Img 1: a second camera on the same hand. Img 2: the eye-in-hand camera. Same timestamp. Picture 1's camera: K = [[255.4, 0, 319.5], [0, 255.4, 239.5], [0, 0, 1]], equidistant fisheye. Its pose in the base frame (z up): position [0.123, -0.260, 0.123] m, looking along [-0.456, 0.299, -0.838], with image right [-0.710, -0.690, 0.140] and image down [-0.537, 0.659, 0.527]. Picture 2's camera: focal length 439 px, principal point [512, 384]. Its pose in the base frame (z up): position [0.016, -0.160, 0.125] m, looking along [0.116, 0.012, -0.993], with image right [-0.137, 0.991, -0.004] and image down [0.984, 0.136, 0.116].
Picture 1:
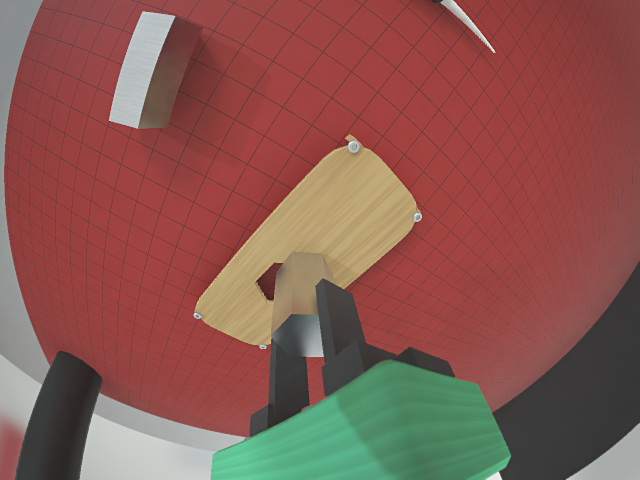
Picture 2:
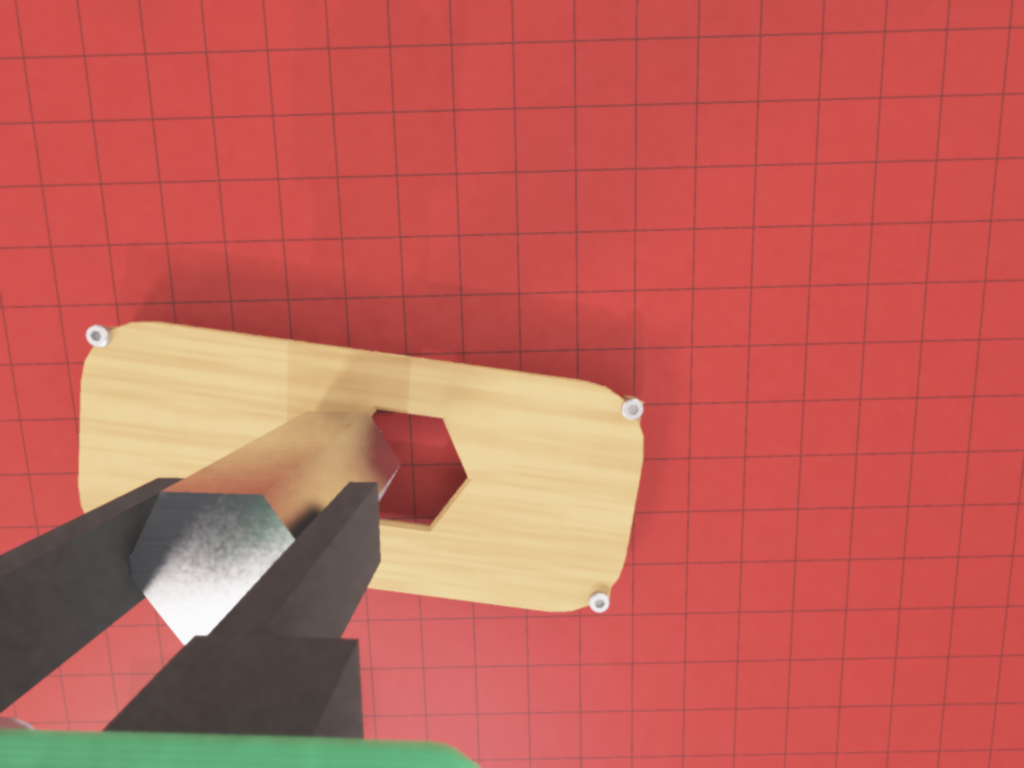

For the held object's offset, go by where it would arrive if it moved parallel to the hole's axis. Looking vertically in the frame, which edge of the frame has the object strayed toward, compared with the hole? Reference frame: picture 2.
The top edge
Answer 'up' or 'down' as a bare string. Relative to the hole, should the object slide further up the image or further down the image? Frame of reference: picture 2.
down
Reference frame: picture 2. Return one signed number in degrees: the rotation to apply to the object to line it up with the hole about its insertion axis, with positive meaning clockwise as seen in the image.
6.8
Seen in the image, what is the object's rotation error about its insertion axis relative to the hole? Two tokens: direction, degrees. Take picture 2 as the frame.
anticlockwise 6.8
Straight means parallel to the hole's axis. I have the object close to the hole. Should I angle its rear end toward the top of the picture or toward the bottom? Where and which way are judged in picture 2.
Top
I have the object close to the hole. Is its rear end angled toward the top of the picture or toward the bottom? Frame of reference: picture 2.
Bottom
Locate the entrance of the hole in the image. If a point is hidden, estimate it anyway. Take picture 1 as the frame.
[285, 286]
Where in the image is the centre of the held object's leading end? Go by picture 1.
[304, 273]
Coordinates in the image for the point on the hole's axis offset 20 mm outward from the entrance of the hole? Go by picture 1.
[287, 311]
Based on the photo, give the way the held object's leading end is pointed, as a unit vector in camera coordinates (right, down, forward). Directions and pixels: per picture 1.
[-0.08, -0.47, 0.88]
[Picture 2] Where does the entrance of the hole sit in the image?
[402, 469]
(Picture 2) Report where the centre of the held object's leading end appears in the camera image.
[341, 462]
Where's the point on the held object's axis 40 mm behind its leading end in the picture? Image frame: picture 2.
[244, 551]
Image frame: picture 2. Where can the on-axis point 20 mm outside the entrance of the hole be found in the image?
[379, 498]
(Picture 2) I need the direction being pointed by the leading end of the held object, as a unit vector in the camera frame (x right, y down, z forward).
[0.03, -0.20, 0.98]
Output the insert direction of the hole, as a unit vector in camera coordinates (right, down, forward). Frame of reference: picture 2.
[0.00, -0.12, 0.99]
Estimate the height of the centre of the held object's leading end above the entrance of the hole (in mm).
3 mm
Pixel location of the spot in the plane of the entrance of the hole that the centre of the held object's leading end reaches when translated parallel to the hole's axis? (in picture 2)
[345, 459]
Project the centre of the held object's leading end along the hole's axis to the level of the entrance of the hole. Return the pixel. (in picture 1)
[304, 270]
